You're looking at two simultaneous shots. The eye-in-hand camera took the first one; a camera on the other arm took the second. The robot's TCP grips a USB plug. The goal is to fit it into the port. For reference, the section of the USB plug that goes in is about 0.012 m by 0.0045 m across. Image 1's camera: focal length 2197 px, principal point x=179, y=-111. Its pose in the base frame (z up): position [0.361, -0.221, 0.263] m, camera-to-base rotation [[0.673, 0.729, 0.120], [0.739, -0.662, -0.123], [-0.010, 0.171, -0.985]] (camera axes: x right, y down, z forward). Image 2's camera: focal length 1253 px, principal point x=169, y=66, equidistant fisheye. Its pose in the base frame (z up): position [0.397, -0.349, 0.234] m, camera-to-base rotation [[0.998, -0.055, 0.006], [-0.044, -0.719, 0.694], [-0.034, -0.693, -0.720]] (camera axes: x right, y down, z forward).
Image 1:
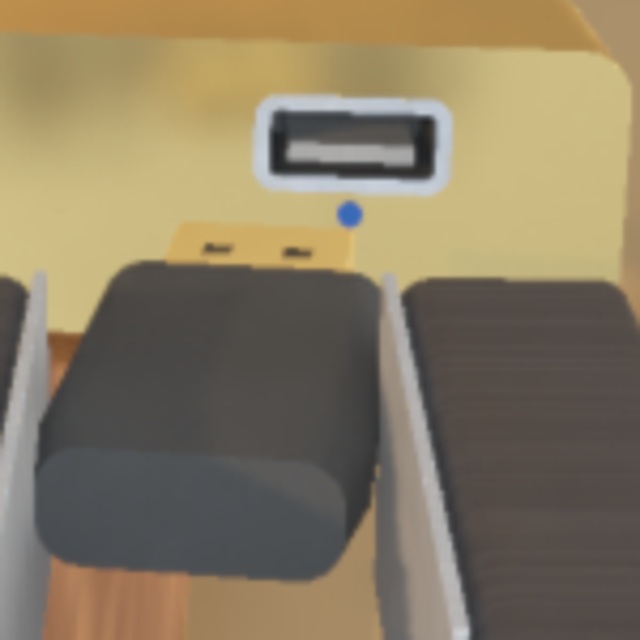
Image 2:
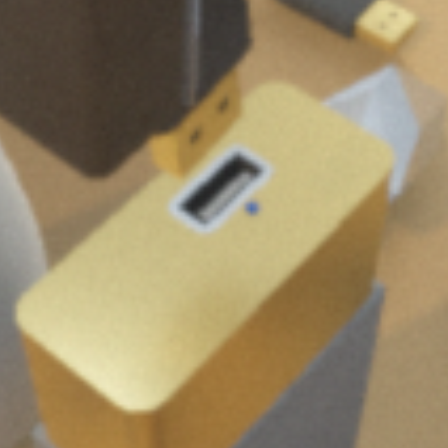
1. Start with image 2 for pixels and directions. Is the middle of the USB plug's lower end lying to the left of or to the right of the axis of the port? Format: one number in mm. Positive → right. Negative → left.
-3

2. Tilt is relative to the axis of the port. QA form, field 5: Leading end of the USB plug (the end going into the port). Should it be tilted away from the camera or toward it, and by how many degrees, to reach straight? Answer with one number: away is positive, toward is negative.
-5°

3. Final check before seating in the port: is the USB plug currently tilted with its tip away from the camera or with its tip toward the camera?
It is tilted with its tip 5° away from the camera.

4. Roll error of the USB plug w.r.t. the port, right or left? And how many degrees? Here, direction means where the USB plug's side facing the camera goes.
2° right

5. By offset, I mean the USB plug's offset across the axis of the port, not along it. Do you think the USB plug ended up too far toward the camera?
Yes
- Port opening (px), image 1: x=352, y=145
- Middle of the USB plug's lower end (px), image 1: x=265, y=255
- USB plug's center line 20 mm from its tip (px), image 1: x=232, y=366
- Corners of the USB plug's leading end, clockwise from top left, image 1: x=179, y=219, x=354, y=228, x=353, y=291, x=178, y=282
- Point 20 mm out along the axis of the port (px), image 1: x=372, y=230
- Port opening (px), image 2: x=221, y=188
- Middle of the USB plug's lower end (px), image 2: x=199, y=139
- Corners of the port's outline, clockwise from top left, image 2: x=175, y=207, x=236, y=151, x=266, y=169, x=205, y=227
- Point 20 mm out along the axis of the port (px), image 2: x=220, y=87
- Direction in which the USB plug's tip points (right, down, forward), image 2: [0.12, 0.62, 0.78]
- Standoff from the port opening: 18 mm
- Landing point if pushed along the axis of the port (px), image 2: x=201, y=230
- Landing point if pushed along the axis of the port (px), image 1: x=258, y=174

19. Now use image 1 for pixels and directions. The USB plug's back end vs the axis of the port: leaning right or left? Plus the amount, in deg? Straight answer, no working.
7° left
